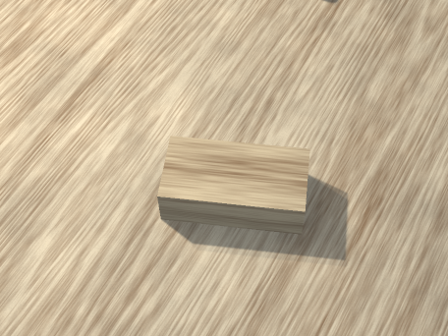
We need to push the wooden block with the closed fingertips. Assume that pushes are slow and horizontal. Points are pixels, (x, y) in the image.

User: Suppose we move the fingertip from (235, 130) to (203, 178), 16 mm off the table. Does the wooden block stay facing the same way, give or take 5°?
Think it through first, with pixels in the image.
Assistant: In the image, it goes mostly down.
The center of mass is at (235, 184).
The push's line passes left of the center of mass.
Pushing down, left of the center of mass, turns it counterclockwise.
Answer: No
